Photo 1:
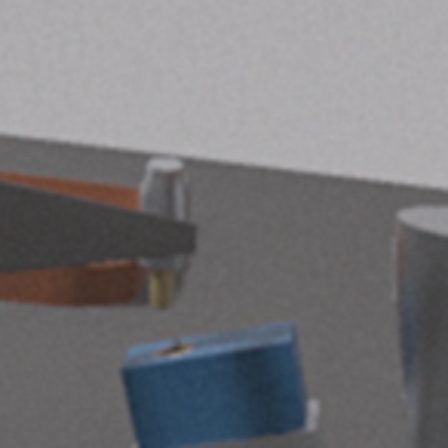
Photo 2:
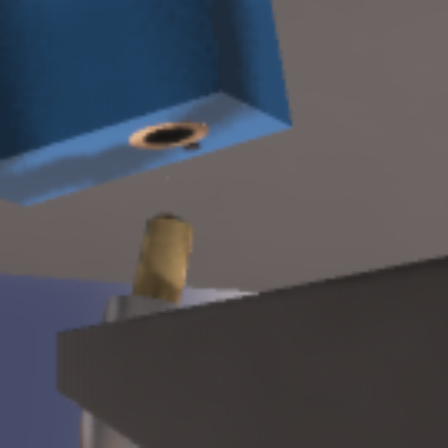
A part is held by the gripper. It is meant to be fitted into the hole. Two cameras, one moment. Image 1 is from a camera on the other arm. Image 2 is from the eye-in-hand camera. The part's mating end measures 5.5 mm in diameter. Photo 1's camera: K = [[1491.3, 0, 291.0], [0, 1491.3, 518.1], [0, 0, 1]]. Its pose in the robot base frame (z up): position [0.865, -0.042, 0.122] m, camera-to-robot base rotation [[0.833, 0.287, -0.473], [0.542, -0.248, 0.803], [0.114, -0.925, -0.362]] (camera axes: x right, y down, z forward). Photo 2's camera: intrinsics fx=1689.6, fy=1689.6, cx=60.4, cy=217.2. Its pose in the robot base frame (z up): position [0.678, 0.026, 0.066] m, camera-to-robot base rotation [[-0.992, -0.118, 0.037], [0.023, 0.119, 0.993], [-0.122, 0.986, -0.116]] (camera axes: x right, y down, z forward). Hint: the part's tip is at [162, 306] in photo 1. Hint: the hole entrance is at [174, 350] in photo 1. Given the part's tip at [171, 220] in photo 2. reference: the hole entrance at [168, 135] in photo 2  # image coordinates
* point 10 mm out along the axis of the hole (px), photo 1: [165, 307]
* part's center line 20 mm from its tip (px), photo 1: [164, 221]
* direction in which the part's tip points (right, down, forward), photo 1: [-0.07, 0.82, 0.56]
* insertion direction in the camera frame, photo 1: [0.17, 0.92, 0.35]
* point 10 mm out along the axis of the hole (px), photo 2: [180, 217]
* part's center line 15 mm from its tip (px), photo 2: [145, 345]
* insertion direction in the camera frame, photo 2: [-0.12, -0.96, 0.26]
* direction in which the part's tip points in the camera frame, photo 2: [0.21, -0.92, 0.32]
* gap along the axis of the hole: 11 mm
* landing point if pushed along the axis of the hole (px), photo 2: [158, 129]
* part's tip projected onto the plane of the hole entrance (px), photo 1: [172, 353]
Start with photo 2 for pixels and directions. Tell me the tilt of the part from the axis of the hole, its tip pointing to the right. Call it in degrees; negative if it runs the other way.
19
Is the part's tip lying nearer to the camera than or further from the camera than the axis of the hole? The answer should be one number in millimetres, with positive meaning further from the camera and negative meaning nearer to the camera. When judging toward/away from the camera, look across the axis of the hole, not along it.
-3
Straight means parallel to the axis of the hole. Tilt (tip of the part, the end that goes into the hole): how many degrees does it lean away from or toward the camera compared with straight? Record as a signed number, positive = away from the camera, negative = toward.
6°
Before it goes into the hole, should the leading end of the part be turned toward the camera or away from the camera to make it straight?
toward
